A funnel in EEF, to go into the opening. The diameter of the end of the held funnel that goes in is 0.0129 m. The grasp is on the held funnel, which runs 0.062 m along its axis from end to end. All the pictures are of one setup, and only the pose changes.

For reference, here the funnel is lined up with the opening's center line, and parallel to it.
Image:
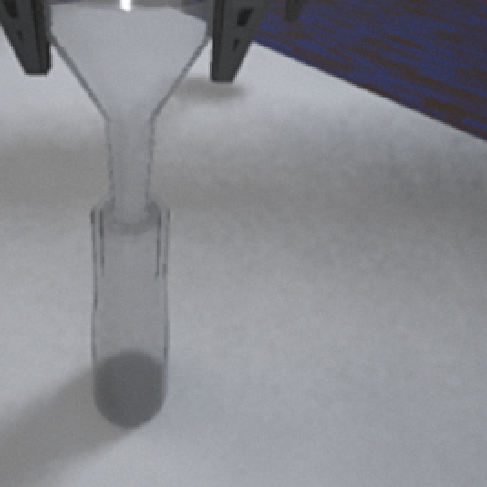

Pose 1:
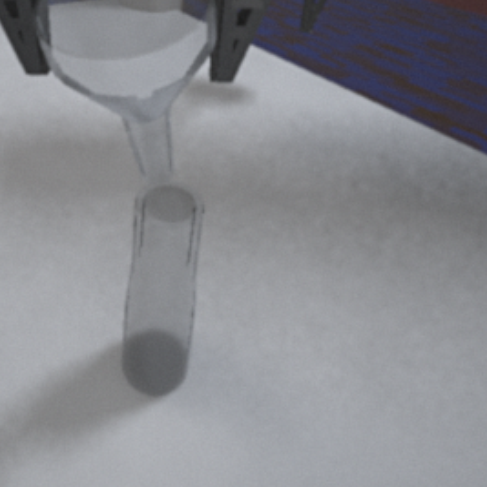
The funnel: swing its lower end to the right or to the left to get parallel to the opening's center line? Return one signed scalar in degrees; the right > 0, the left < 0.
-9
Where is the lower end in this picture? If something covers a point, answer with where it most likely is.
[157, 169]

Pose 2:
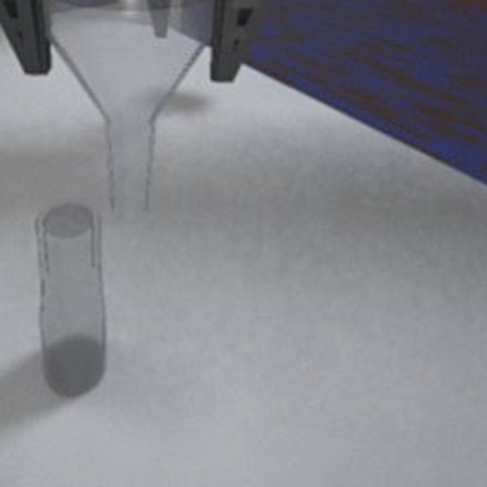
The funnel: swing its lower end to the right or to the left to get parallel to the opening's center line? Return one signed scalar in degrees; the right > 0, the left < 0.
-1
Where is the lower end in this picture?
[130, 209]

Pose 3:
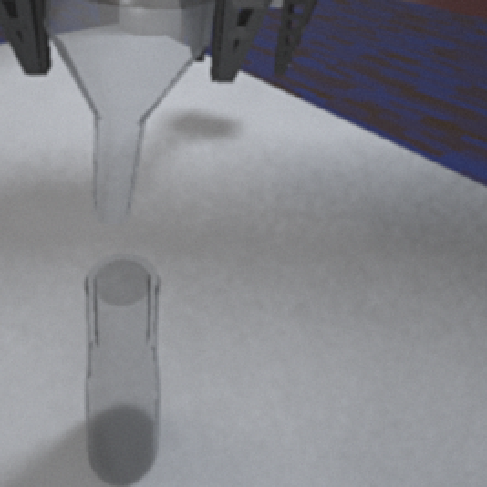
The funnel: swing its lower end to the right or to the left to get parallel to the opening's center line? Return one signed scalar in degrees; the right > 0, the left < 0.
5
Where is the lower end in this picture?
[111, 211]

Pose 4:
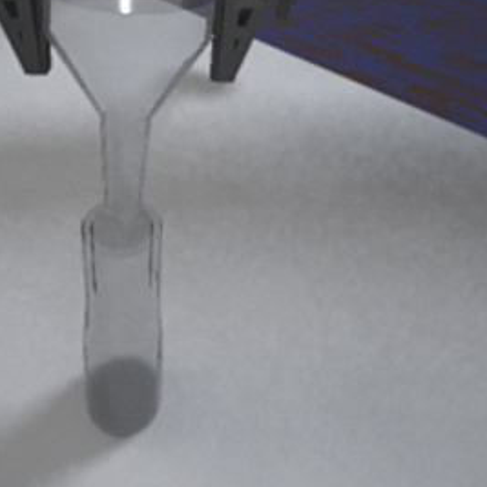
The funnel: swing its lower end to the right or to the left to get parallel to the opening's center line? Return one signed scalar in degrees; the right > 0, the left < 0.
2
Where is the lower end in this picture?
[122, 206]

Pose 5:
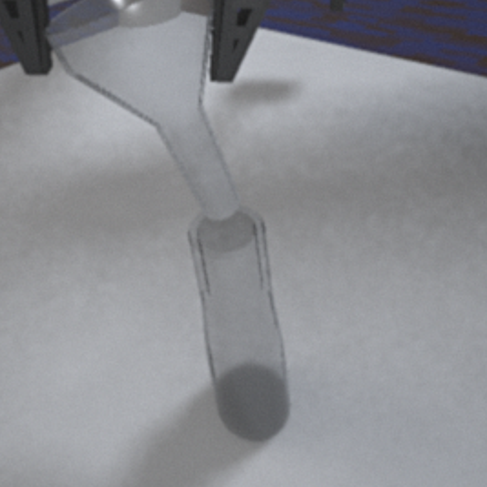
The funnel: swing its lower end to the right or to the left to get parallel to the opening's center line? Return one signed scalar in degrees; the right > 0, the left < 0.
-14
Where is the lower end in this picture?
[222, 205]
